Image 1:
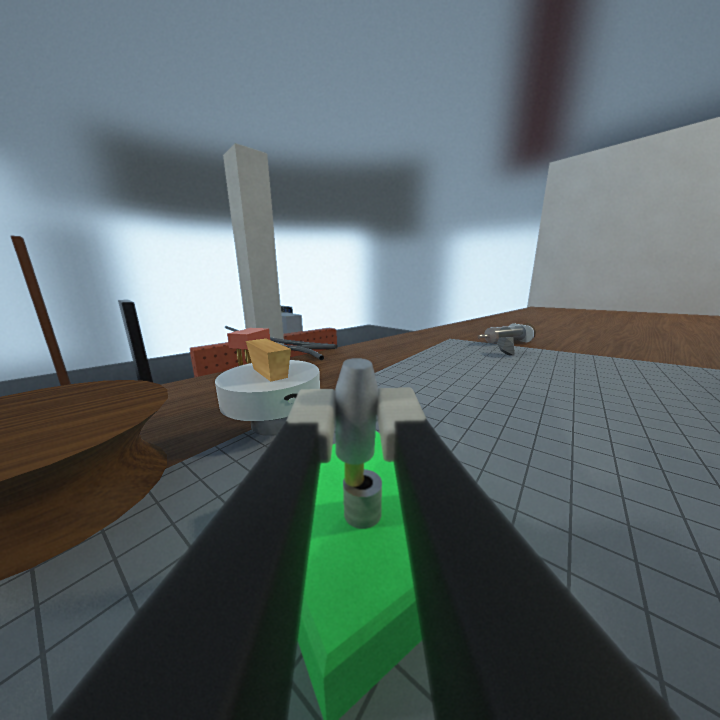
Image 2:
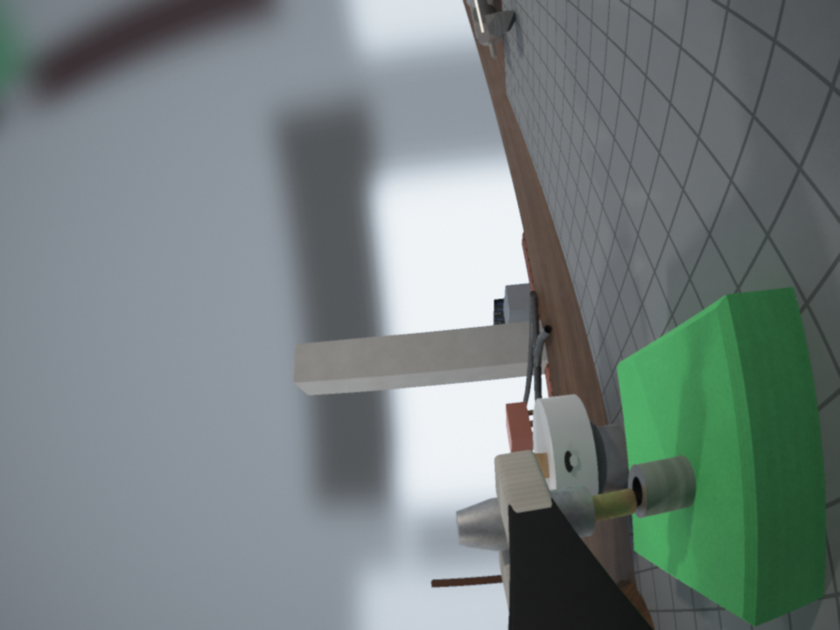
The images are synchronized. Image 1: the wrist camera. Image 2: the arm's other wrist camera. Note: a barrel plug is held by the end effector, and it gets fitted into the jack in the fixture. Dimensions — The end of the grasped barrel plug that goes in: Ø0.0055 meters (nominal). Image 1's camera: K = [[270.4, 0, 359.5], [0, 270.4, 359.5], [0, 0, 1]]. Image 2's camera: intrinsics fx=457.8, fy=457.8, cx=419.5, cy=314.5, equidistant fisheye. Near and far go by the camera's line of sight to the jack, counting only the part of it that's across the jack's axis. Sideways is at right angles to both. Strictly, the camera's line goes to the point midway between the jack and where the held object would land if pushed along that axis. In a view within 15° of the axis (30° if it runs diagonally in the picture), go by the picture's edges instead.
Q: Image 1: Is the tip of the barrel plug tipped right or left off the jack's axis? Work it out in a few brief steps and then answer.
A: Tip at (353, 481)
30 mm back along its center line: (356, 389)
If it were straight, that would be at (351, 384)
The difference has a component of 4.9 px right
At about 3.9 px/mm, that's 4.9 / 3.9 = 1.3 mm
Its rear end leans asin(1.3 / 30) = 2° that way, so its tip points left
=> left
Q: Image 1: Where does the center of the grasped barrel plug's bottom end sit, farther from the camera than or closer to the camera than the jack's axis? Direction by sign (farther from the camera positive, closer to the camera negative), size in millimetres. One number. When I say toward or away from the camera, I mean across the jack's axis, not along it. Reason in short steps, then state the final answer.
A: Image 1: tip at (353, 481), jack at (362, 482)
Image 2: tip at (634, 500), jack at (637, 491)
Let g be the gap along the axis, d the offset away from image 1's camera, and s the offset to the right in image 1
s ≈ -2.5 mm
In image 1 it looks 0.3 mm out along the axis: 0.76 g + 0.65 d + 0.01 s = 0.3
In image 2 it looks 1.8 mm across the axis (down is positive): -0.65 d - 0.76 s = 1.8
Solving: g = 0.3 mm, d = 0.2 mm
=> 0.2
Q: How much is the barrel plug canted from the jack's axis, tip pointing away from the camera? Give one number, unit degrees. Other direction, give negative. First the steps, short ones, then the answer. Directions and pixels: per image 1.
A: If it were straight, the barrel plug would be seen about 50° from end-on
It's seen about 45° from end-on
Its rear end leans 50 - 45 = 5° closer to the camera, so its tip points farther from the camera
=> 5
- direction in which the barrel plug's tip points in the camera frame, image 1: [-0.03, 0.93, 0.36]
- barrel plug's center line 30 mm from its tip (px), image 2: (493, 524)
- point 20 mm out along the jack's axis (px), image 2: (543, 506)
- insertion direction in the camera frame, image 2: [0.99, -0.10, -0.09]
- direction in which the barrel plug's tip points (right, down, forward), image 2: [1.00, -0.08, 0.00]
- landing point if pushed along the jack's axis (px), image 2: (635, 500)
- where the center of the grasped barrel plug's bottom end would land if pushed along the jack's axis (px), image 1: (353, 482)
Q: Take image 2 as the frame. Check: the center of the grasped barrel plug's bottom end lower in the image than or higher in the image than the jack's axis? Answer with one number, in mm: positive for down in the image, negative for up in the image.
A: 1.8
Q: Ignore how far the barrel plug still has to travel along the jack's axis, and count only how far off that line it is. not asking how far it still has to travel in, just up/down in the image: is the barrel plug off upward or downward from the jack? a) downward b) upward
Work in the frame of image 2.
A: a
